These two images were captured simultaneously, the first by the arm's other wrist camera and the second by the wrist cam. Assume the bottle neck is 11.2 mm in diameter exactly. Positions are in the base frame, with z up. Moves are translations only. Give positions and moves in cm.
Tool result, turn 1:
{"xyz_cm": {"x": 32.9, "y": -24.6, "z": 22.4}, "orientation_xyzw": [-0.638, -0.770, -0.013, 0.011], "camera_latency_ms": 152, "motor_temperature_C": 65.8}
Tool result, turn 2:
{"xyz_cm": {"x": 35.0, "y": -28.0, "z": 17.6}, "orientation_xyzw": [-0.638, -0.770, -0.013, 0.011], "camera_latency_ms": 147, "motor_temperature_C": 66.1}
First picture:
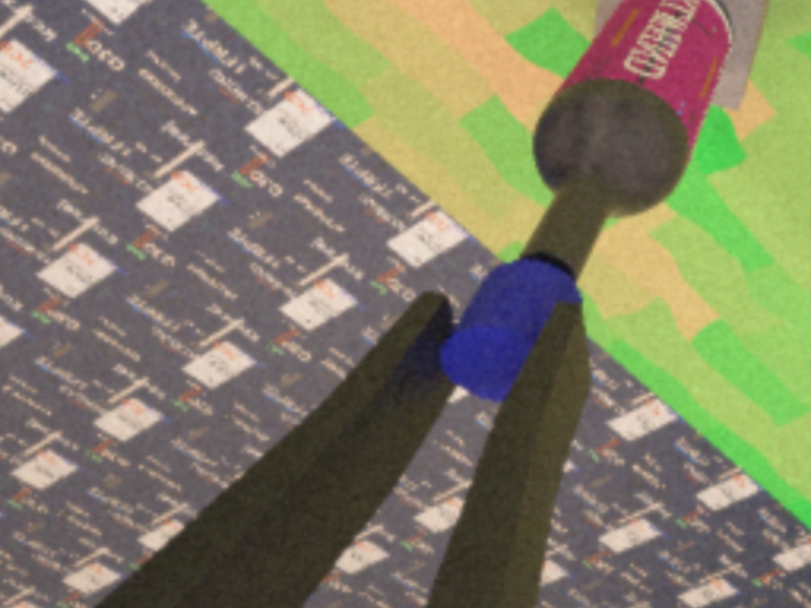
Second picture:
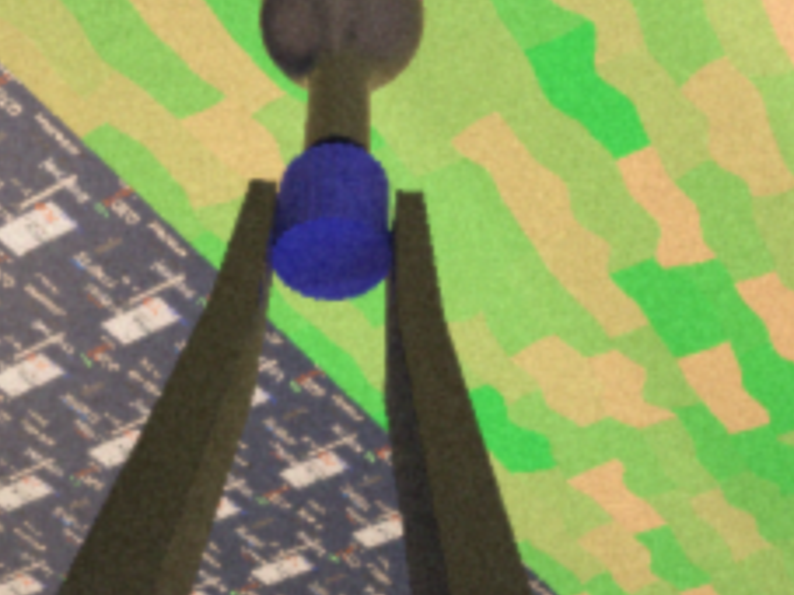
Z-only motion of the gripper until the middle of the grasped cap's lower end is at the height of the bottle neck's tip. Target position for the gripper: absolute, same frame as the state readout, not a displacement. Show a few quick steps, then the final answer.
Now at {"x": 35.0, "y": -28.0, "z": 17.6}
Move by {"x": 0.0, "y": 0.0, "z": -0.5}
x: 35.0 + 0.0 = 35.0
y: -28.0 + 0.0 = -28.0
z: 17.6 - 0.5 = 17.1
Answer: {"x": 35.0, "y": -28.0, "z": 17.1}
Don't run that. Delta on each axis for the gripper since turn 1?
{"x": 2.1, "y": -3.4, "z": -4.8}
